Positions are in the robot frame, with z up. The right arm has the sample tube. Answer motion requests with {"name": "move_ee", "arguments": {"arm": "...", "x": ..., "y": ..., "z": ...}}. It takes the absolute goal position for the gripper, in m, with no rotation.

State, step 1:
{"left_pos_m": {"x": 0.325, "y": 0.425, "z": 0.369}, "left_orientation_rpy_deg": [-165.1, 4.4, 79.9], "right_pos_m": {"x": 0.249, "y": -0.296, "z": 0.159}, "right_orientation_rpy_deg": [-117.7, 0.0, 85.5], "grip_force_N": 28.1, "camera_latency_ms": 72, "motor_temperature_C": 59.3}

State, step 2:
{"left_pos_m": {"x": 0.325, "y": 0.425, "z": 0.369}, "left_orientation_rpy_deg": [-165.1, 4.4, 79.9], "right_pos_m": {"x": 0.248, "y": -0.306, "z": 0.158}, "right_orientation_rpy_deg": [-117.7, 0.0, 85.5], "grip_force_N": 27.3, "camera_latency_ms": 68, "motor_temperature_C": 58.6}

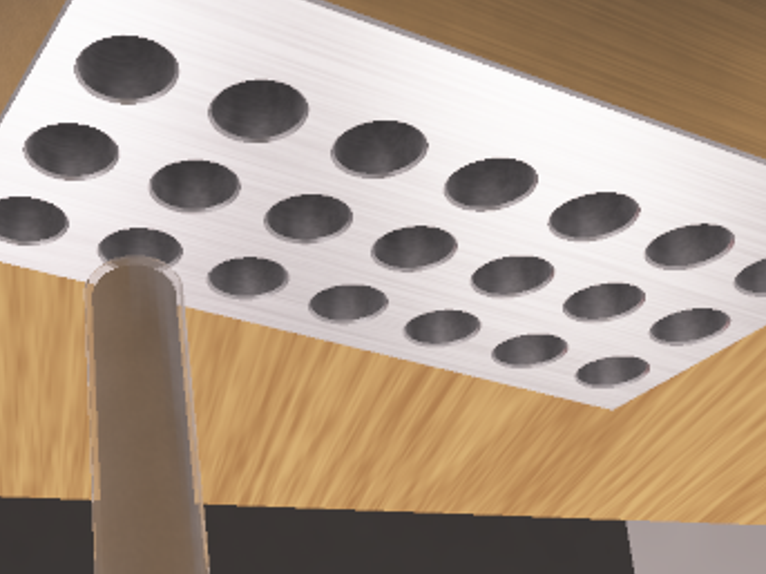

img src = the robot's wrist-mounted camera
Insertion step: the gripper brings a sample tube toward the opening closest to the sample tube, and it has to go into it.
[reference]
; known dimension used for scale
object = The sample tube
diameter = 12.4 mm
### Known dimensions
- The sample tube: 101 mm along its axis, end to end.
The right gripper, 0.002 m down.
{"name": "move_ee", "arguments": {"arm": "right", "x": 0.248, "y": -0.306, "z": 0.156}}
